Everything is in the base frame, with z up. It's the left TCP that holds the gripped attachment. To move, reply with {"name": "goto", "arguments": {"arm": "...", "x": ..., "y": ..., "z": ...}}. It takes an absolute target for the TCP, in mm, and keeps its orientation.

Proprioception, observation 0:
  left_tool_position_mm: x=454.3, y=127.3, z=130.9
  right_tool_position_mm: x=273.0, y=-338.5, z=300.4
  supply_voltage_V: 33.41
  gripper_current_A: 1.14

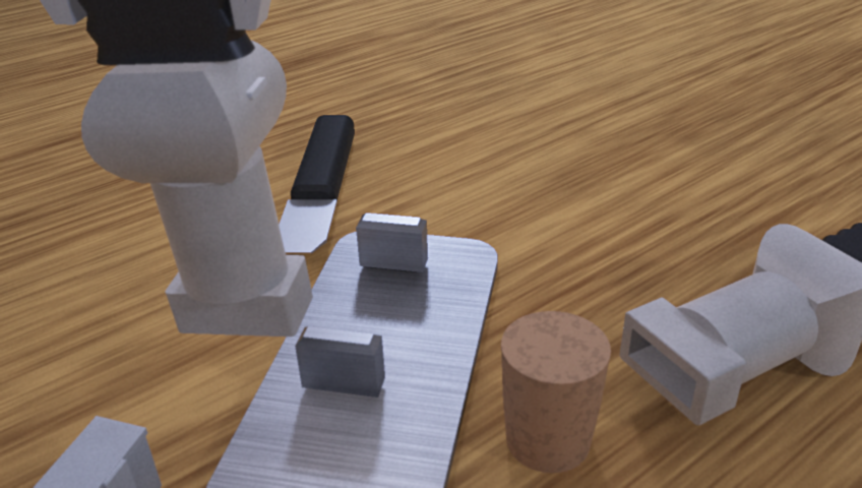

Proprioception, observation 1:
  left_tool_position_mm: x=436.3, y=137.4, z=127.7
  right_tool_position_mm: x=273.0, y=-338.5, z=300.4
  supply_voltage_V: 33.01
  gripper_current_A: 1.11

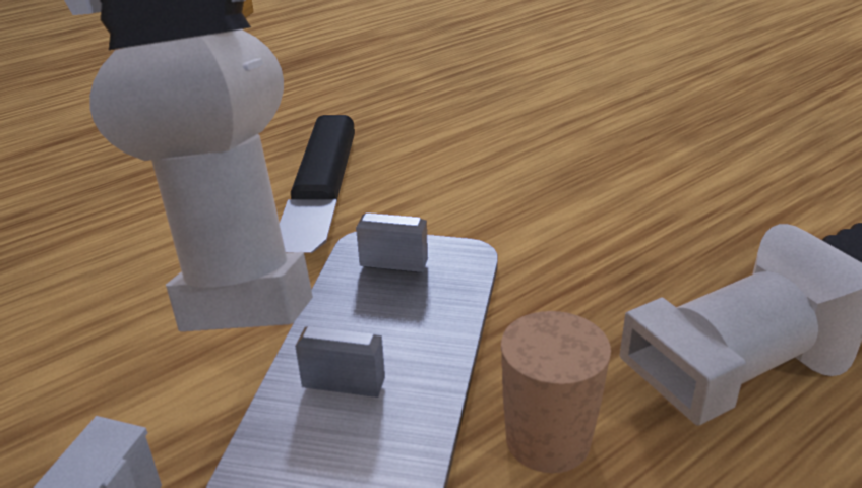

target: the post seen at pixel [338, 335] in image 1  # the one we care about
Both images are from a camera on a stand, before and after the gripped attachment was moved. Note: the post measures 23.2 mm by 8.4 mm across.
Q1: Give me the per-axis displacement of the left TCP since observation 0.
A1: x=-18.0, y=10.1, z=-3.2
